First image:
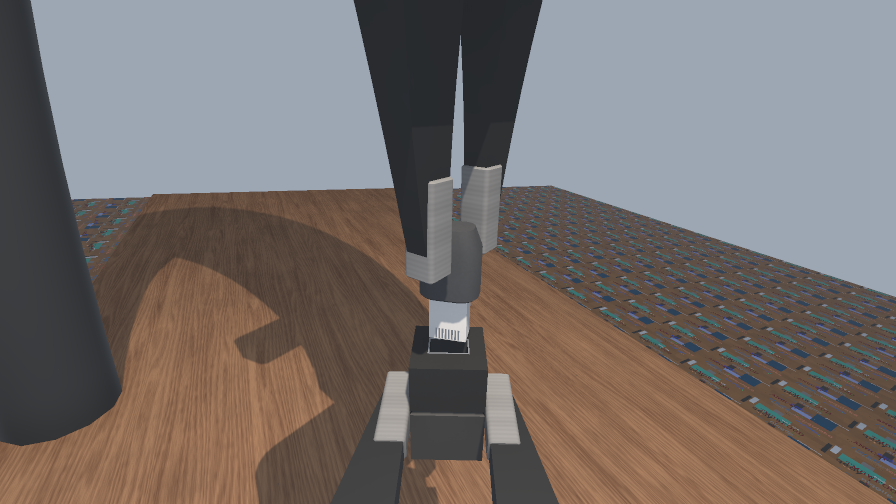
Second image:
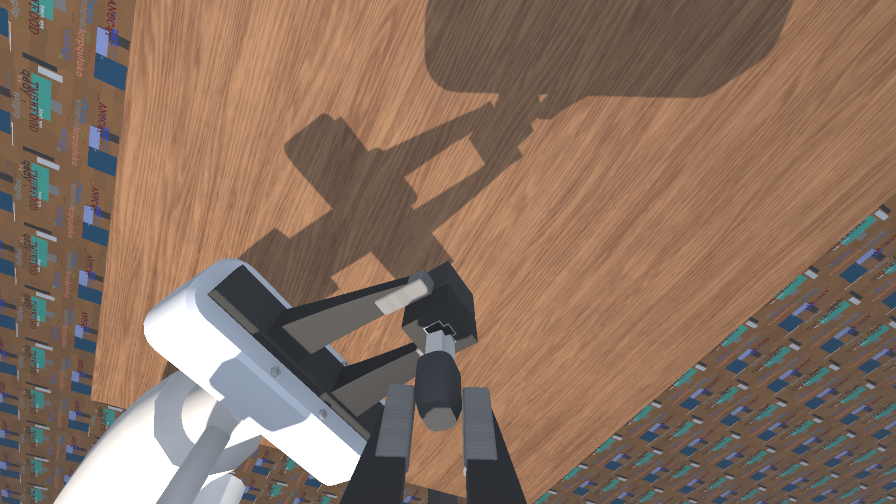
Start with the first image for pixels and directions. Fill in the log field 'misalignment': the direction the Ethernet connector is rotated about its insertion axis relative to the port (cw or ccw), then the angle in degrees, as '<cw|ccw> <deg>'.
cw 12
